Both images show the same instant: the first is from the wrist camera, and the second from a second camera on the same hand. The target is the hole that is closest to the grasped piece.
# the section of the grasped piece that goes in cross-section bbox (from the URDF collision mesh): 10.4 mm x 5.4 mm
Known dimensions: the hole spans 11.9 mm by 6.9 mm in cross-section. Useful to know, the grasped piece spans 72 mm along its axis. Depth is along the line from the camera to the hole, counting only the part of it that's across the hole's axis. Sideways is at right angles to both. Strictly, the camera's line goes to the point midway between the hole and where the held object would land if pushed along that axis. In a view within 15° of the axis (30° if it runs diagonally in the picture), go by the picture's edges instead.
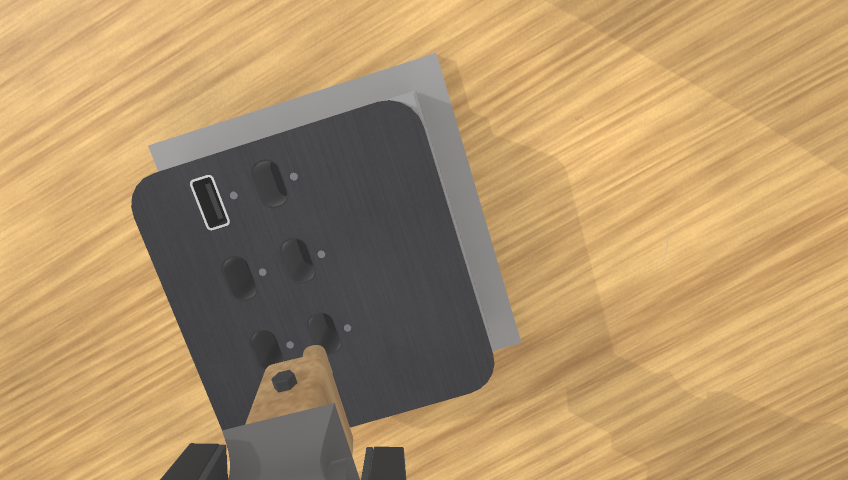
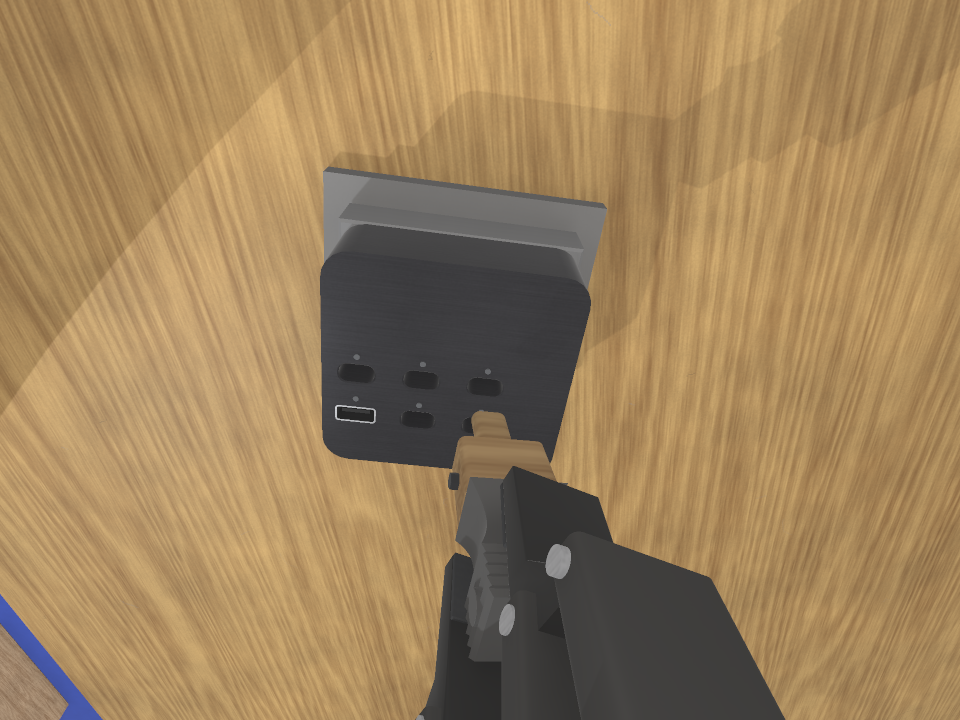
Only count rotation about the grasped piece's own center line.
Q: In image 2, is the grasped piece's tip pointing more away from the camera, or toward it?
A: Away
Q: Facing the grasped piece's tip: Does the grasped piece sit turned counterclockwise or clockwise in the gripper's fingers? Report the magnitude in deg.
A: 14.5° clockwise
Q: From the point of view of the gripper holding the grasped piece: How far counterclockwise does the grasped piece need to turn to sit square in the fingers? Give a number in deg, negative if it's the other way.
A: -14.5
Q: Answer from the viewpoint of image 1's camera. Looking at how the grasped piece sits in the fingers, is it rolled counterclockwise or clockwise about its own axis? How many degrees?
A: 14.5° counterclockwise
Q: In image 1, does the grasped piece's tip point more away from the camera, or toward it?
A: Away
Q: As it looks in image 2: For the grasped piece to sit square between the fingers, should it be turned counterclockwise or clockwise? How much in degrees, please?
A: 14.5° clockwise
